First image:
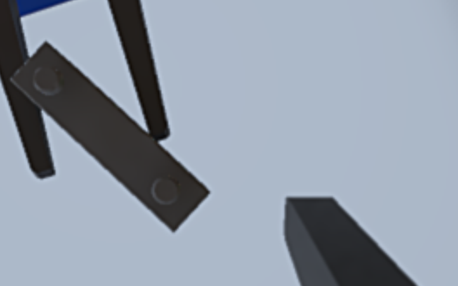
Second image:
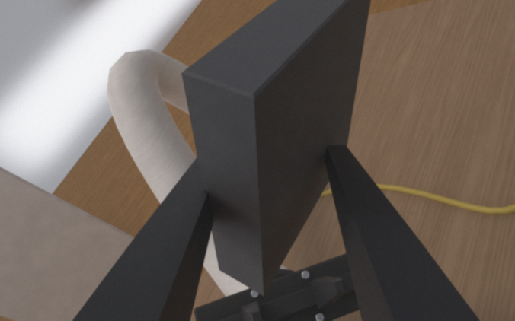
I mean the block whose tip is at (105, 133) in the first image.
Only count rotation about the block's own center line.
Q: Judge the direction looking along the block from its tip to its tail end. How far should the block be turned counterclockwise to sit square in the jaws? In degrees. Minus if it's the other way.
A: -29
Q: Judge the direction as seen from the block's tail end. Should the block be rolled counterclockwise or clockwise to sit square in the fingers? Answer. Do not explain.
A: Counterclockwise
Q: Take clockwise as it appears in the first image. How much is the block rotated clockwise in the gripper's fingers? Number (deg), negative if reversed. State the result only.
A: -29
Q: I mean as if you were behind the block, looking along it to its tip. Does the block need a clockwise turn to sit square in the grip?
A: No
